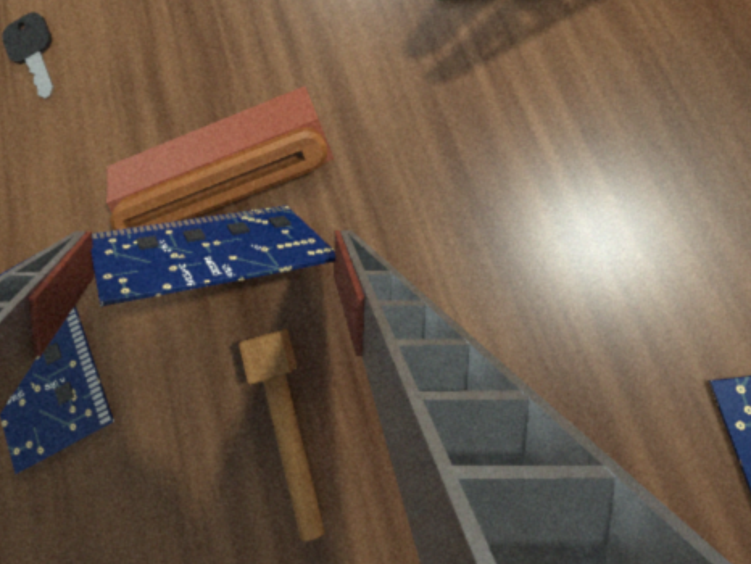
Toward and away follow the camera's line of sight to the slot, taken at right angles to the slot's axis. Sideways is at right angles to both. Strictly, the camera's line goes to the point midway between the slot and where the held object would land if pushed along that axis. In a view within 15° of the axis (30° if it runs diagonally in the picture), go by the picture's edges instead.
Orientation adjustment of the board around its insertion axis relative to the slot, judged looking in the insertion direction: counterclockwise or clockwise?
counterclockwise
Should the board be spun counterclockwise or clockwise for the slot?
Counterclockwise
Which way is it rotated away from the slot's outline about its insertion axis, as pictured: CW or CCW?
CW
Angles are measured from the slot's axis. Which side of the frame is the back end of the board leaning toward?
Right
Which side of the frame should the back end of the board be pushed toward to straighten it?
Left
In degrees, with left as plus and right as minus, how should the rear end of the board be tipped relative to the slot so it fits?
+22°
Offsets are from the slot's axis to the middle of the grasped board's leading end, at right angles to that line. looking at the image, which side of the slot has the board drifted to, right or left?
left
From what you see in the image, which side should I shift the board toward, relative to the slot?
The right
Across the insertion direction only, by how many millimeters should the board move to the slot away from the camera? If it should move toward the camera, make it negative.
-7 mm
